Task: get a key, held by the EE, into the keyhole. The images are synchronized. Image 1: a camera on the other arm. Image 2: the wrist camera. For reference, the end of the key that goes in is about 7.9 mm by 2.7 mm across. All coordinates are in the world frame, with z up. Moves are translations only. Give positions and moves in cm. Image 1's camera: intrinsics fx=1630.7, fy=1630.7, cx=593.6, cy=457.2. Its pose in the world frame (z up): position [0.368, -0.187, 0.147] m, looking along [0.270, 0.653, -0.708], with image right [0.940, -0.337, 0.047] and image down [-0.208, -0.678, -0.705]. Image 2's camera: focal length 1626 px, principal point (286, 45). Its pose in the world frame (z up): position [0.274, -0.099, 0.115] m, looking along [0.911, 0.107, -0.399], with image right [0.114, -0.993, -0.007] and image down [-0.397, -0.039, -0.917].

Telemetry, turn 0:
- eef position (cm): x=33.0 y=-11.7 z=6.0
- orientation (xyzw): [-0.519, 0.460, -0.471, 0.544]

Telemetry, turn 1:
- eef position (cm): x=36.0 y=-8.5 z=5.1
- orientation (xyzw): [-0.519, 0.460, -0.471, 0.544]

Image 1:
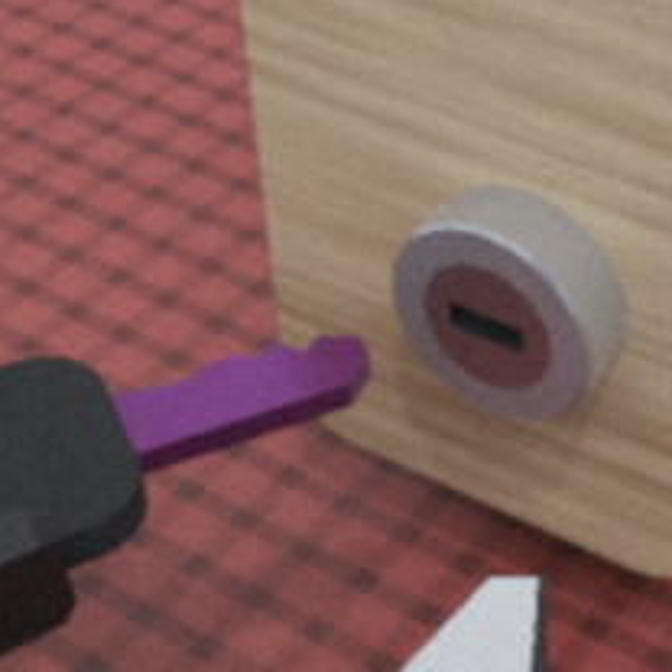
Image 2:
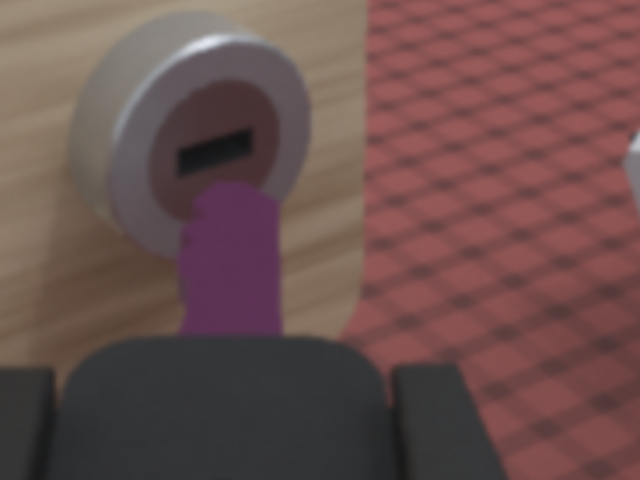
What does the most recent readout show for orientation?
[-0.519, 0.460, -0.471, 0.544]
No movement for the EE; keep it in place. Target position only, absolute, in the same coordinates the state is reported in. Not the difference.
x=36.0 y=-8.5 z=5.1
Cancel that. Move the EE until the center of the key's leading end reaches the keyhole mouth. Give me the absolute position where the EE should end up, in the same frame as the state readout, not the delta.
x=37.2 y=-8.2 z=4.9
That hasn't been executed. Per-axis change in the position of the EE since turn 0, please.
x=3.0 y=3.2 z=-0.9
